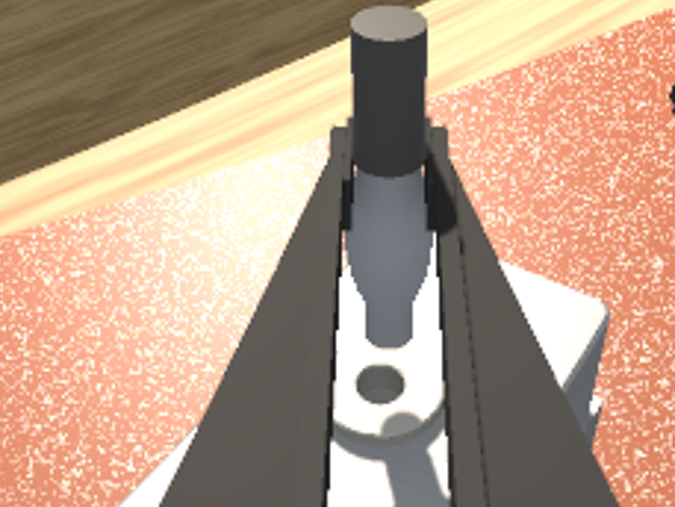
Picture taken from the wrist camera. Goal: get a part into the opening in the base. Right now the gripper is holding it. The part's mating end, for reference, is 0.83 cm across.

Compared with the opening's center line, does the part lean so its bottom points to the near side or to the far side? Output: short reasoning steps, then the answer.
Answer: Bottom at [389, 333]
50 mm back along its center line: [389, 85]
If it were straight, that would be at [386, 113]
The difference has a component of 30.8 px to the far side
At about 4.44 px/mm, that's 30.8 / 4.44 = 6.9 mm
Its rear end leans asin(6.9 / 50) = 8° that way, so its bottom points to the near side
Final answer: near side
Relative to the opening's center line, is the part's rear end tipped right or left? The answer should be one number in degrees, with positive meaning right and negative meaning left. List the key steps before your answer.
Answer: Bottom at [389, 333]
50 mm back along its center line: [389, 85]
If it were straight, that would be at [386, 113]
The difference has a component of 2.8 px right
At about 7.05 px/mm, that's 2.8 / 7.05 = 0.4 mm
Its rear end leans asin(0.4 / 50) = 0° that way
Final answer: 0
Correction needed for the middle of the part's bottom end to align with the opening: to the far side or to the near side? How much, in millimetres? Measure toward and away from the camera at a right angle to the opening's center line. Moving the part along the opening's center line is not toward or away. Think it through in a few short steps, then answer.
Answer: Bottom at [389, 333], opening at [380, 384]
Gap along the axis ≈ 11.3 mm
Pushed straight in, it lands at [389, 371]
Its miss has a component of 12.1 px to the far side
Scale that way ≈ 4.47 px/mm
Offset = 12.1 / 4.47 = 2.7 mm
Final answer: 2.7 mm to the near side
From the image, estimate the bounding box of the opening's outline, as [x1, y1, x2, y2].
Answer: [356, 365, 405, 403]
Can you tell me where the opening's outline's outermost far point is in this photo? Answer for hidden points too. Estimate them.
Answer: [380, 365]
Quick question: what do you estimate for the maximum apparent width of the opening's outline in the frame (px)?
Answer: 49
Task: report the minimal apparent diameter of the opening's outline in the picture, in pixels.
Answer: 38
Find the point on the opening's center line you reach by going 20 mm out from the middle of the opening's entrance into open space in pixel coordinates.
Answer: [379, 314]
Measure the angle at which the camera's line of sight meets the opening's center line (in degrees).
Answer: 35
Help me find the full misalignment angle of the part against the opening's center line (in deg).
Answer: 8
